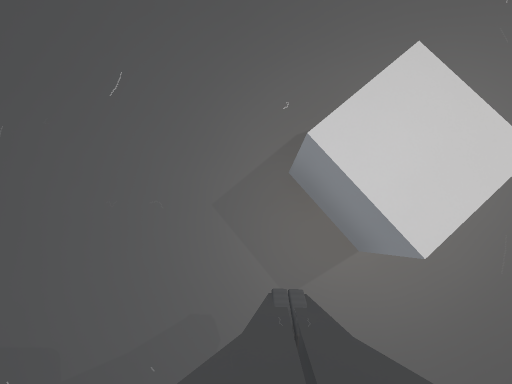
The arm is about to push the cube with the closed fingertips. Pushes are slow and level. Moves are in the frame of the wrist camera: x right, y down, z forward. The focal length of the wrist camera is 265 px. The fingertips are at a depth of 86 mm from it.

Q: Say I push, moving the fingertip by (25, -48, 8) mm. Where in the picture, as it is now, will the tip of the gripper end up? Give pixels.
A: (353, 162)

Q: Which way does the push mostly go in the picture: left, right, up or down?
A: up

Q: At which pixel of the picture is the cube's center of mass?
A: (383, 164)

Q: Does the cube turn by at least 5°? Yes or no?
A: Yes
